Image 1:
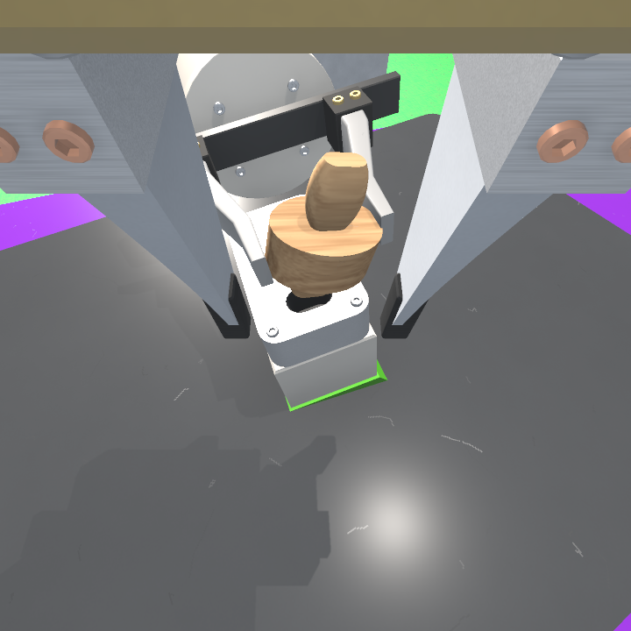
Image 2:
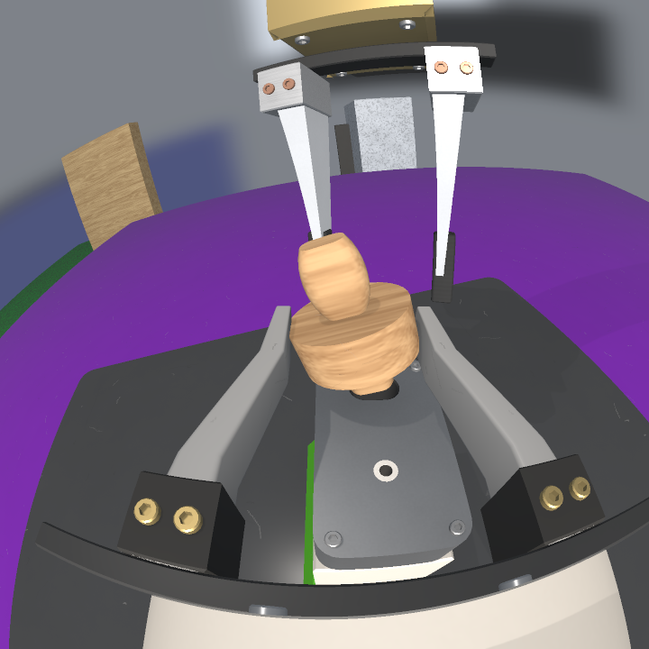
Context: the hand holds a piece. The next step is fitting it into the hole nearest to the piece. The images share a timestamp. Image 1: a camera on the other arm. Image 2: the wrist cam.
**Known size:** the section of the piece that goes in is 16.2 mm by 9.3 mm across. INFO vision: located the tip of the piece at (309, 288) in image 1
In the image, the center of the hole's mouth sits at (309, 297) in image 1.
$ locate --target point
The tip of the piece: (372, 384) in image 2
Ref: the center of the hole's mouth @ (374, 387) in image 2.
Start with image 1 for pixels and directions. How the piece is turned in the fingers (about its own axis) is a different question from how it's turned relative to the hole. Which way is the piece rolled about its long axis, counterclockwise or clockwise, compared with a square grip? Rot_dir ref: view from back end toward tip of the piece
Clockwise
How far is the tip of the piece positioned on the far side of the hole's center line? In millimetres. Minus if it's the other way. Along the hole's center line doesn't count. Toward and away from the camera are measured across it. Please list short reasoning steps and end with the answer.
Image 1: tip at (309, 288), hole at (309, 297)
Image 2: tip at (372, 384), hole at (374, 387)
Let g be the gap along the axis, d the offset away from image 1's camera, and s the offset to the right in image 1
s ≈ 1.0 mm
In image 1 it looks 3.2 mm out along the axis: 0.61 g + 0.79 d = 3.2
In image 2 it looks 1.1 mm out along the axis: 0.68 g - 0.73 d - 0.06 s = 1.1
Solving: g = 3.3 mm, d = 1.5 mm
Answer: 1.5
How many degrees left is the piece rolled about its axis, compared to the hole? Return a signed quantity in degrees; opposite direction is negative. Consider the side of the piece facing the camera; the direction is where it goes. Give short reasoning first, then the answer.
Across its tip, its midline runs from (291, 290) to (327, 287)
Matched to the hole, that would run from (291, 291) to (327, 286)
So it's rolled about 2° left
Answer: 2
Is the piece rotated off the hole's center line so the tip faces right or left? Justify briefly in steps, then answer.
Tip at (309, 288)
50 mm back along its center line: (339, 180)
If it were straight, that would be at (285, 186)
The difference has a component of 54.3 px right
At about 3.32 px/mm, that's 54.3 / 3.32 = 16.4 mm
Its back end leans asin(16.4 / 50) = 19° that way, so its tip points left
Answer: Left
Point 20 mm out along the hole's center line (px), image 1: (301, 264)
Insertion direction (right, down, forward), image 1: [0.13, 0.55, 0.82]
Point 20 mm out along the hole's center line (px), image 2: (380, 347)
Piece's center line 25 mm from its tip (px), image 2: (354, 331)
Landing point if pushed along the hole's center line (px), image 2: (371, 390)
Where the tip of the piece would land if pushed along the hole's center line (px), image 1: (310, 293)
